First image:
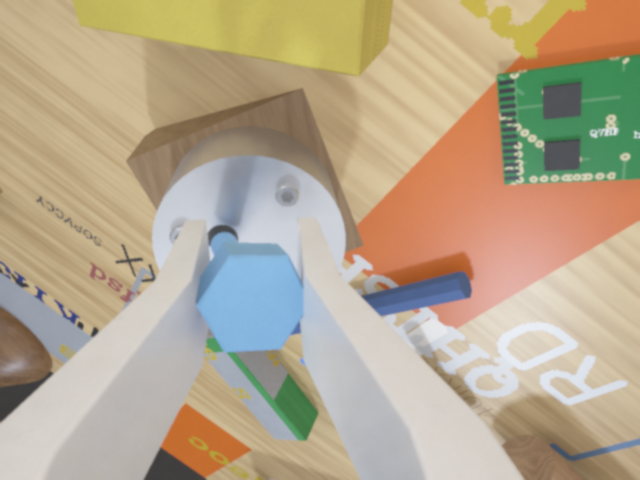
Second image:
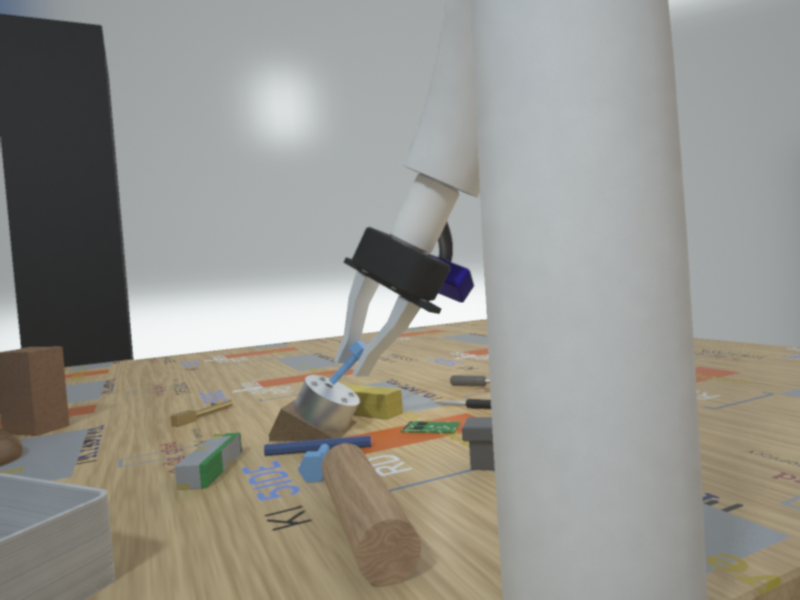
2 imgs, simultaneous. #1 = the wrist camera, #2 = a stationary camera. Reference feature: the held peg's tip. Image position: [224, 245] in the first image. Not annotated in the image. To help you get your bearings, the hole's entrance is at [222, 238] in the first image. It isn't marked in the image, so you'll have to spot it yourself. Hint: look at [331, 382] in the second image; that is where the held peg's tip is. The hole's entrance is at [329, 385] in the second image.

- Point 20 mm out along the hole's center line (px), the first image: [215, 279]
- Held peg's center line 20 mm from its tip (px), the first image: [236, 267]
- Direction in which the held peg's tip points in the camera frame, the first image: [-0.32, -0.24, 0.92]
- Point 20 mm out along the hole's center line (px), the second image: [338, 366]
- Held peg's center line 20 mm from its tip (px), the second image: [346, 366]
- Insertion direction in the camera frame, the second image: [-0.43, 0.89, 0.13]
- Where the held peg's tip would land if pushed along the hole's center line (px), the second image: [329, 385]
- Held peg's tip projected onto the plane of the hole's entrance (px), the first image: [225, 238]
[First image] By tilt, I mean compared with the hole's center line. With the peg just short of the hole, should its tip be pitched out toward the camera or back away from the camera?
Out toward the camera
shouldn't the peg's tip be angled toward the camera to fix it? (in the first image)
yes
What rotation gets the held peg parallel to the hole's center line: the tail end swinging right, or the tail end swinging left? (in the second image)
Left
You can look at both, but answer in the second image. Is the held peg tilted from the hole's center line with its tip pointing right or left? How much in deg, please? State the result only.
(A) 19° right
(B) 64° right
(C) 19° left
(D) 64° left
C
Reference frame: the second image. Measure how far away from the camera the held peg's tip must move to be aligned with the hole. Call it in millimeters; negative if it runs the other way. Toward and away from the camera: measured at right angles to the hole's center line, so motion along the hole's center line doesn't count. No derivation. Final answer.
0.3
